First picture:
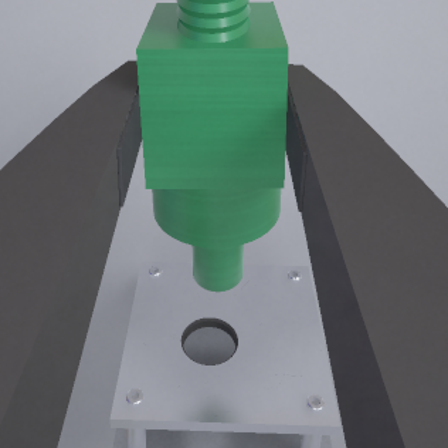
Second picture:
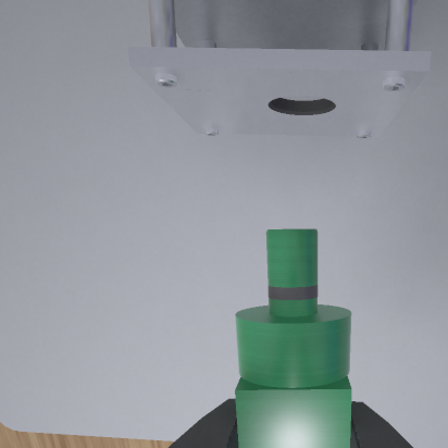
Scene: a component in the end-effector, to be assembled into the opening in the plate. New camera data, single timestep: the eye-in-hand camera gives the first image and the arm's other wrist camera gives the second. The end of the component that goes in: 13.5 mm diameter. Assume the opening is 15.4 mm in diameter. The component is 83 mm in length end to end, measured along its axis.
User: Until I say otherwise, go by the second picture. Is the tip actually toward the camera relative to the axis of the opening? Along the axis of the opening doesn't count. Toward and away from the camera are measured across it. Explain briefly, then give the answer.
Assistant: The second picture: tip at (291, 229), opening at (301, 106)
The first picture: tip at (218, 273), opening at (209, 340)
Let g be the gap along the axis, d the offset away from the second picture's camera, and s the offset to the right in the second picture
s ≈ -1.9 mm
In the second picture it looks 26.5 mm out along the axis: 0.97 g + 0.24 d = 26.5
In the first picture it looks 15.7 mm out along the axis: 0.67 g + 0.74 d + 0.01 s = 15.7
Solving: g = 28.4 mm, d = -4.5 mm
=> yes
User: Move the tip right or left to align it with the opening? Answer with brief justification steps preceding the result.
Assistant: Tip at (291, 229), opening at (301, 106)
Gap along the axis ≈ 28.5 mm
Pushed straight in, it lands at (294, 100)
Its miss has a component of 8.0 px left
Scale that way ≈ 4.14 px/mm
Offset = 8.0 / 4.14 = 1.9 mm
=> right
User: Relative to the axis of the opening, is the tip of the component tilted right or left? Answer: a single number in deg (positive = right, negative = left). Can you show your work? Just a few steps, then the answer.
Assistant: Tip at (291, 229)
50 mm back along its center line: (295, 407)
If it were straight, that would be at (288, 407)
The difference has a component of 6.2 px right
At about 3.33 px/mm, that's 6.2 / 3.33 = 1.9 mm
Its back end leans asin(1.9 / 50) = 2° that way, so its tip points left
=> -2
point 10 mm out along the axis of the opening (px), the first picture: (210, 313)
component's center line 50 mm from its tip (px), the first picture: (215, 102)
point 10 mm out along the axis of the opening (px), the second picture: (300, 152)
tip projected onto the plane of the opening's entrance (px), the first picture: (215, 354)
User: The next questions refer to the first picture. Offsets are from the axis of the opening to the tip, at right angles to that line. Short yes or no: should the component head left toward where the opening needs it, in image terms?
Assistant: Yes
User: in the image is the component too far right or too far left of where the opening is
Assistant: too far right
